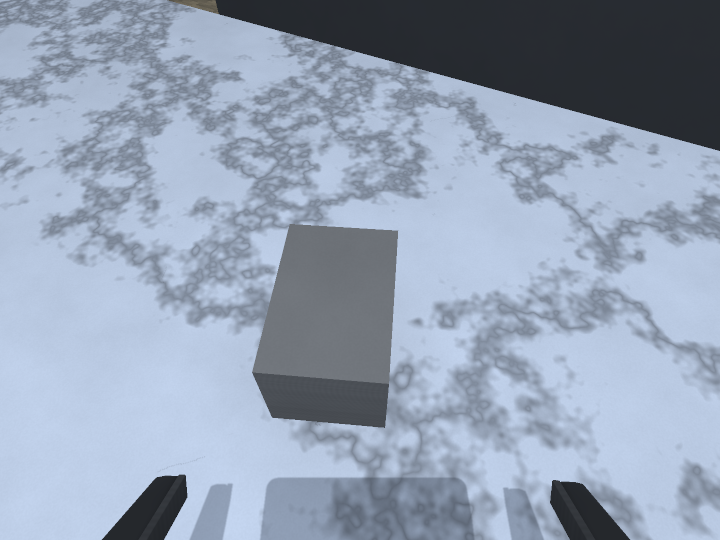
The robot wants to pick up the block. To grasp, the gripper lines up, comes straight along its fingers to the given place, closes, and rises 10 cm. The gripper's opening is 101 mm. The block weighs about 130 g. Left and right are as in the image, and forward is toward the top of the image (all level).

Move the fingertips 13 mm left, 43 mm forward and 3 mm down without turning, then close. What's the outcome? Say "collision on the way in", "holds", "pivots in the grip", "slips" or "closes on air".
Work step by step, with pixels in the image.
Open fingertips: (182, 352) and (478, 355)
Their height above the table: 50 mm
Way in: clear.
Between the pads: nothing. They close 5 mm to the side of it.
Answer: closes on air

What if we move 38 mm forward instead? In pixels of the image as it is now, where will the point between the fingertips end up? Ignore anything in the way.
(366, 363)

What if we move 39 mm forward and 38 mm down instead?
(366, 405)

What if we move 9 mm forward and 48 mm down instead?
(367, 492)

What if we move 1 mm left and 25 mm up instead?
(361, 462)
